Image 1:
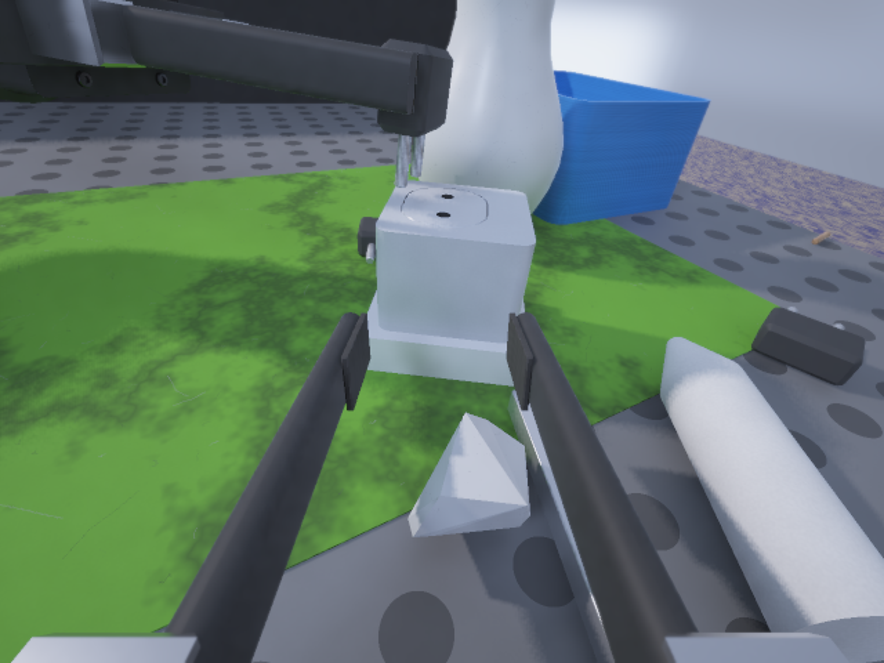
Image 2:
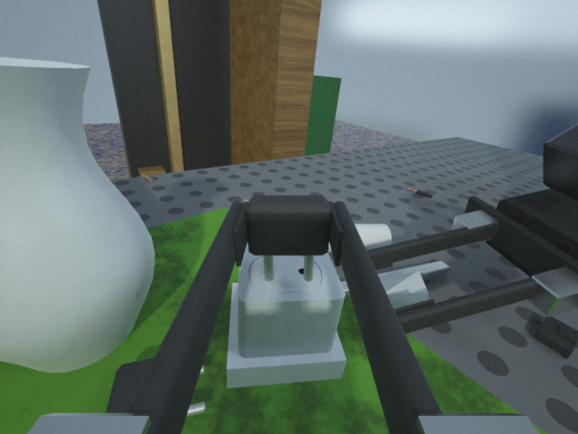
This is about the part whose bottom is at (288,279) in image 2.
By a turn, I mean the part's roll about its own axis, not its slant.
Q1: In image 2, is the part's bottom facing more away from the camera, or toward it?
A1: away
